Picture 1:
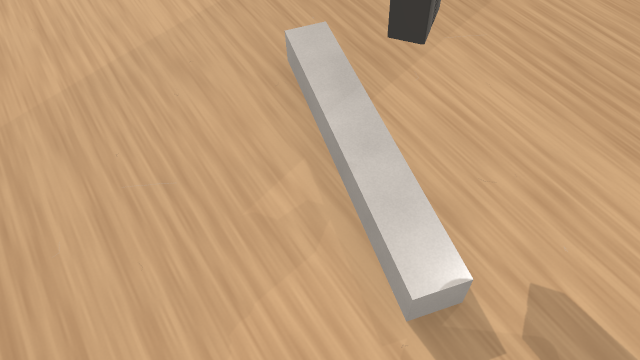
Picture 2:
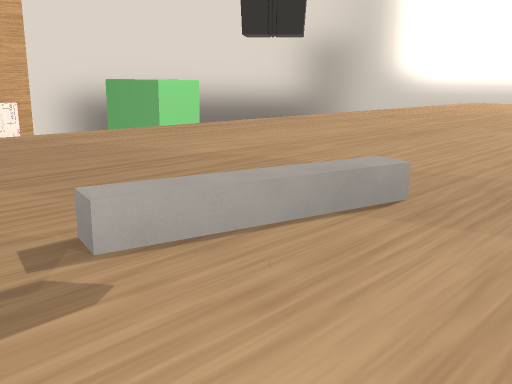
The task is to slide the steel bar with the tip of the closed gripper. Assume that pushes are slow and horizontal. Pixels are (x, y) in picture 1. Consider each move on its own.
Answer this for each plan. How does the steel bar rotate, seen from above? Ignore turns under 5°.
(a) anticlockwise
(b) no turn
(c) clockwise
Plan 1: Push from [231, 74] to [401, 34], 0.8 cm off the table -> c
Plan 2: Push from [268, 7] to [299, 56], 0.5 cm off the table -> b
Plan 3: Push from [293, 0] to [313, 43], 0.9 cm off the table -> b
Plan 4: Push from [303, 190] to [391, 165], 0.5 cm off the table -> a
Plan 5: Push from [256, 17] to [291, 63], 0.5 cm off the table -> b
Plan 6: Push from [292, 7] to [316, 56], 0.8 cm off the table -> b
